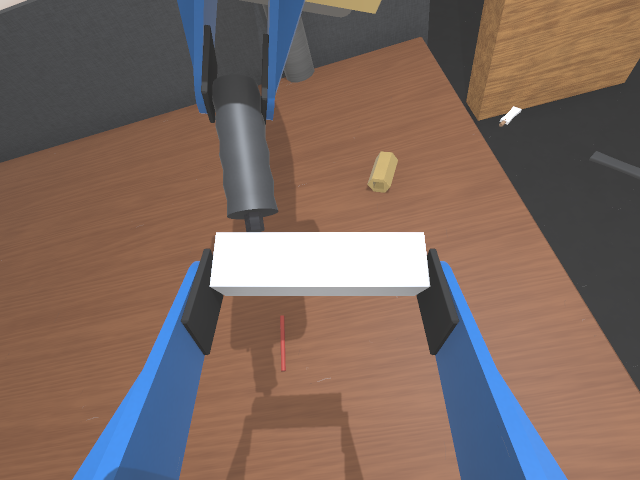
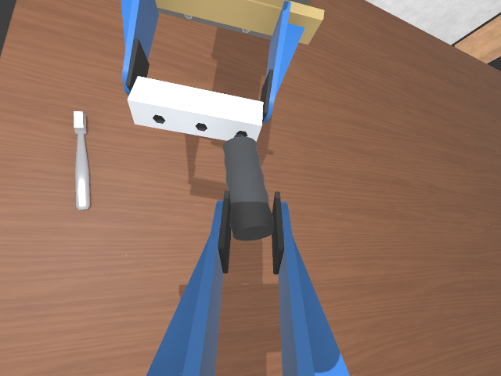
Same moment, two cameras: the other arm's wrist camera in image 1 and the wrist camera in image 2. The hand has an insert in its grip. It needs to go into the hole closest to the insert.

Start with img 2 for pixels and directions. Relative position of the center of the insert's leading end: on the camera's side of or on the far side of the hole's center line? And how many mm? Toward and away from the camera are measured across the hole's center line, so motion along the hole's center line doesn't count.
Camera's side, 1.0 mm
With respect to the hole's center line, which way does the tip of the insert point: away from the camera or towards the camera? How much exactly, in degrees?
Away, 10 degrees
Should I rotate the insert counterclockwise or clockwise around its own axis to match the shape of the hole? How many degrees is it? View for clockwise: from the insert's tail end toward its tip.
Unclear from this view: probably between 39 degrees clockwise and 9 degrees clockwise. I'd look again from closer, or from another side.
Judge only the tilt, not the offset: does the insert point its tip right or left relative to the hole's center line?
Left
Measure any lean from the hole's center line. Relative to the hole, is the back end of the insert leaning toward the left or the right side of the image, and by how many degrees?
Toward the right side, 10 degrees
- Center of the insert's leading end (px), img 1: (255, 231)
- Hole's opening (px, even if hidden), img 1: (250, 242)
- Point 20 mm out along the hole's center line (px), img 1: (254, 187)
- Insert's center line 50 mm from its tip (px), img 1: (236, 90)
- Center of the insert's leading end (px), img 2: (238, 138)
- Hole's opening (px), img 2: (241, 134)
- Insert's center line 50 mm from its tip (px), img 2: (253, 228)
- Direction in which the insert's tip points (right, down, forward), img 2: [-0.14, -0.79, 0.60]
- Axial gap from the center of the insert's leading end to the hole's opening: 3.4 mm
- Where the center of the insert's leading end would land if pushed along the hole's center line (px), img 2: (239, 132)
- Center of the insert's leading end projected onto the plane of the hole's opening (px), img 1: (254, 241)
